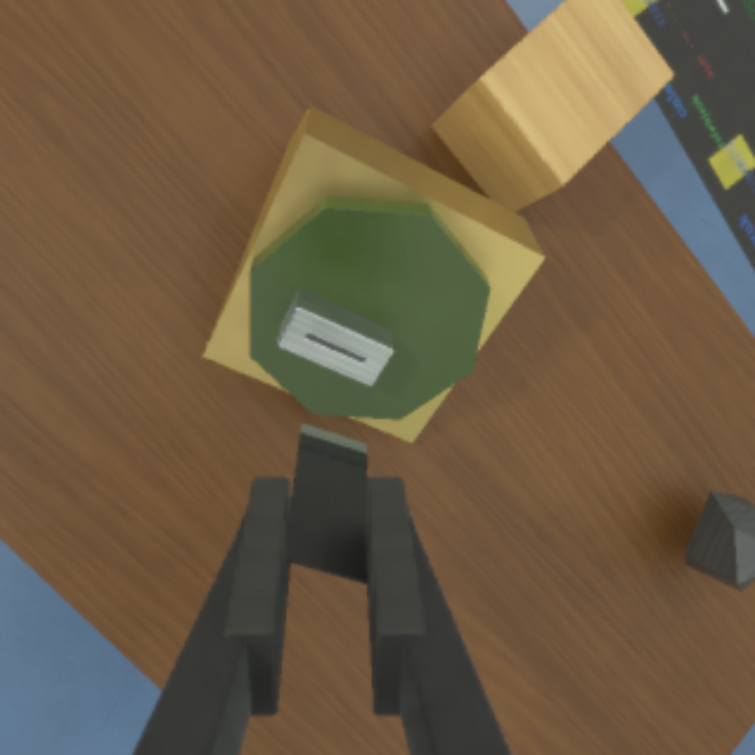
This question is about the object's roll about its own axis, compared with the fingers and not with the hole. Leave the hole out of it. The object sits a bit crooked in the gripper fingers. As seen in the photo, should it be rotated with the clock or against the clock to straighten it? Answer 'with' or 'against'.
against
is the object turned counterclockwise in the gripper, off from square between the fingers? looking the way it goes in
no
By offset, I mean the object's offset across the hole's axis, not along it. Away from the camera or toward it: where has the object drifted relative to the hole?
Away from it
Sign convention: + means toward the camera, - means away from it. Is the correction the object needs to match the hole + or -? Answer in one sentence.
The correction is +.
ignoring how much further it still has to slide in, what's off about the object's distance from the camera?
it's too far
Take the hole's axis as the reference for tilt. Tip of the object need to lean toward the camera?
Yes
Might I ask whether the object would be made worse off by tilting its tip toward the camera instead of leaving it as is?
No
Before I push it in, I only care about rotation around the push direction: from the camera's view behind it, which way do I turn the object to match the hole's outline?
Clockwise
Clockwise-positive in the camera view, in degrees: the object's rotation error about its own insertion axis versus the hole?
-6°
